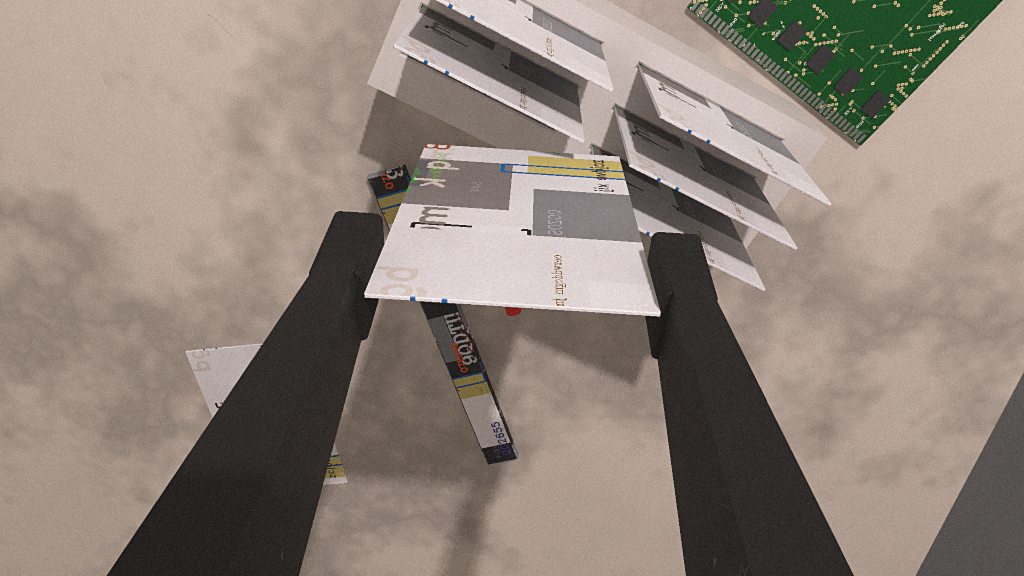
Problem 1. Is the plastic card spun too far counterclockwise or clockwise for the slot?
Counterclockwise
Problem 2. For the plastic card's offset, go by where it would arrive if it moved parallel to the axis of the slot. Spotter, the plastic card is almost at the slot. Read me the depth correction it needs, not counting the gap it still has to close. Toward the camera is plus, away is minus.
+3 mm
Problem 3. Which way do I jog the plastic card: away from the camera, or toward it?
toward
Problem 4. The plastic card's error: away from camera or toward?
Away from the camera.
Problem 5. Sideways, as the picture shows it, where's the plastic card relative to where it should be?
Too far right
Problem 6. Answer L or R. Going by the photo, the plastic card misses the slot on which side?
R
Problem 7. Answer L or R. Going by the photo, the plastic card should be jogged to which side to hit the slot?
L
